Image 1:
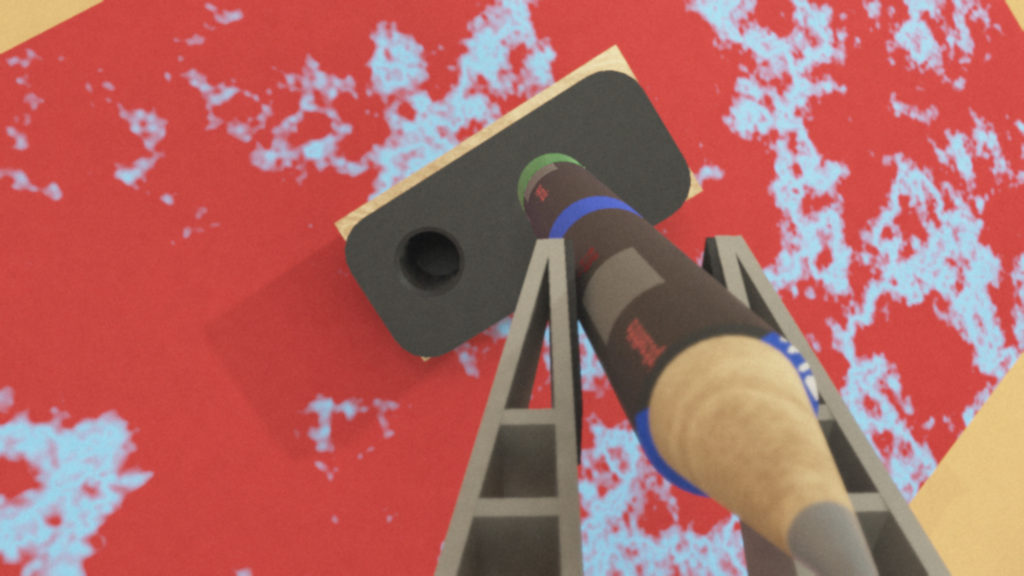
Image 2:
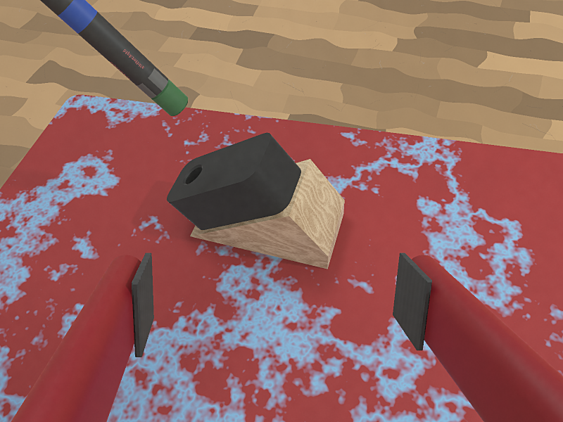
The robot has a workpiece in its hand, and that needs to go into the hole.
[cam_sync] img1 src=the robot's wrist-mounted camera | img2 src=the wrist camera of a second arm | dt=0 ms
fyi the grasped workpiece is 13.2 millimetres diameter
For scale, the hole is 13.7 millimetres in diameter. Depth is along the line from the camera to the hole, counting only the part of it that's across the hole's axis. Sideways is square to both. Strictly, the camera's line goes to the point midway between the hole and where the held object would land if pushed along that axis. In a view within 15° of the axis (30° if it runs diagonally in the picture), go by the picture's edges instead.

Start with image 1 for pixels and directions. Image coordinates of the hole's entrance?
(429, 261)
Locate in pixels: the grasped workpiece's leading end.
(553, 188)
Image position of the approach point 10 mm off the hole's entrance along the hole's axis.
(425, 268)
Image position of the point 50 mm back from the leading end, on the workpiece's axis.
(590, 236)
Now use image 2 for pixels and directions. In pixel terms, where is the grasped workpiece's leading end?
(180, 107)
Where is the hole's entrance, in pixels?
(192, 174)
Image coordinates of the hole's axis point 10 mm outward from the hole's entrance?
(181, 163)
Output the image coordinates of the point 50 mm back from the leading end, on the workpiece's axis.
(100, 34)
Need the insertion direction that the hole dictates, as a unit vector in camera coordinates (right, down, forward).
[0.59, 0.61, 0.54]
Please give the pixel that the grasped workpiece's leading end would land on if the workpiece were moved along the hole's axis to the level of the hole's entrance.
(230, 159)
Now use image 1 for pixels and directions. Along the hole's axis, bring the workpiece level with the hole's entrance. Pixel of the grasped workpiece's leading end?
(548, 177)
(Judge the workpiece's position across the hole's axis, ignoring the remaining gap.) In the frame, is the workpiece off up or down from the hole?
up
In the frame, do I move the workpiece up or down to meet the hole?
down
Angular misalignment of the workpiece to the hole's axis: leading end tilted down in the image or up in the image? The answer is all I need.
Up
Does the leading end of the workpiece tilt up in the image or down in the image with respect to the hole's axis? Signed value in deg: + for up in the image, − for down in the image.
4
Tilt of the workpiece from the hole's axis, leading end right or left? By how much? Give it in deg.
Left, 4 deg
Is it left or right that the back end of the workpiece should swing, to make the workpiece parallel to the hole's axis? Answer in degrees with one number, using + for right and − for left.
-4
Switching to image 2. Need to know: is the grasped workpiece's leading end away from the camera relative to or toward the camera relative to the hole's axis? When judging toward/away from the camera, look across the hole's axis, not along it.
Toward
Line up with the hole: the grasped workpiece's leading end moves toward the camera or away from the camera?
Away
